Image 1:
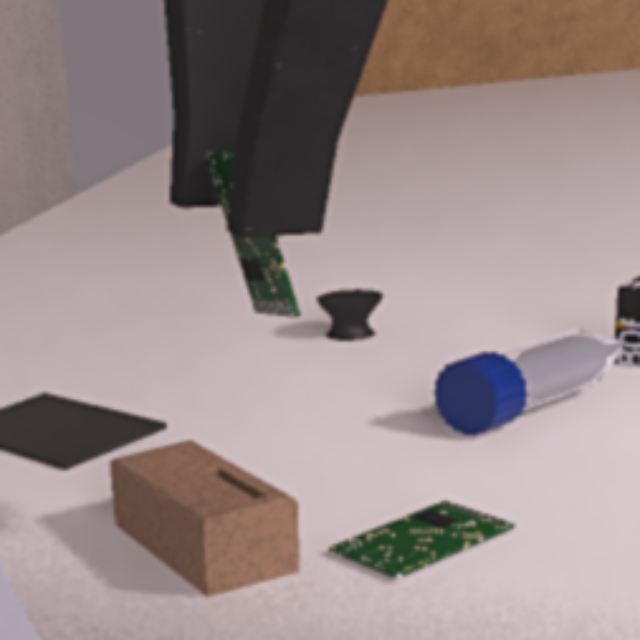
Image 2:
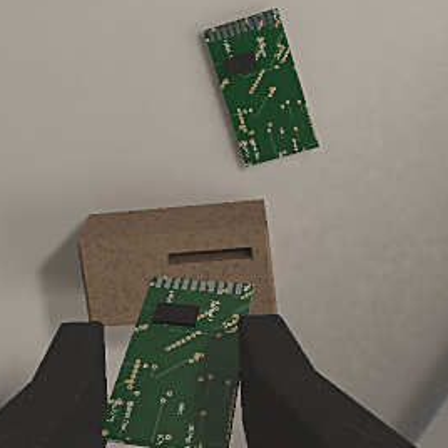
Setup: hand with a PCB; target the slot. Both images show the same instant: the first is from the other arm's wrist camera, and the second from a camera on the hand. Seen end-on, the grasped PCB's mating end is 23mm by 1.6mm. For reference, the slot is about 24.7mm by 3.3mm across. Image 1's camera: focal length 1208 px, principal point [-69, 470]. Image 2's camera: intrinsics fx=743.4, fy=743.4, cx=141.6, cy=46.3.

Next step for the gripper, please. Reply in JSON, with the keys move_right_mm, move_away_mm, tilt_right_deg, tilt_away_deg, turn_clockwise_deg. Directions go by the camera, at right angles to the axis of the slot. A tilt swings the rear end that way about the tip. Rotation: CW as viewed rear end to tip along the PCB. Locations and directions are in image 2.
{"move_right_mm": 1.3, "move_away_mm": 14.0, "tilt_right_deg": 8, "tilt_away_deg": -12, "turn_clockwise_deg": -4}
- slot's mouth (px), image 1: [236, 482]
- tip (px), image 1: [277, 314]
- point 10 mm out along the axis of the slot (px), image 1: [234, 447]
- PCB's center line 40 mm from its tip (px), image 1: [231, 166]
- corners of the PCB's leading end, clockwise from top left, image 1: [255, 313], [260, 311], [301, 315], [295, 318]
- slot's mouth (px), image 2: [208, 256]
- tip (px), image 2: [202, 282]
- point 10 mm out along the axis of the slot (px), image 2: [208, 272]
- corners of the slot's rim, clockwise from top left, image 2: [165, 254], [251, 247], [252, 258], [167, 265]
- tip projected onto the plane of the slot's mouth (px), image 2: [206, 209]
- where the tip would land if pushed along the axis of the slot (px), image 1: [283, 471]
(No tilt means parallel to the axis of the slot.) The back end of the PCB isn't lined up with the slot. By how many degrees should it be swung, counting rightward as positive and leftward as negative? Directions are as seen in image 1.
+14°
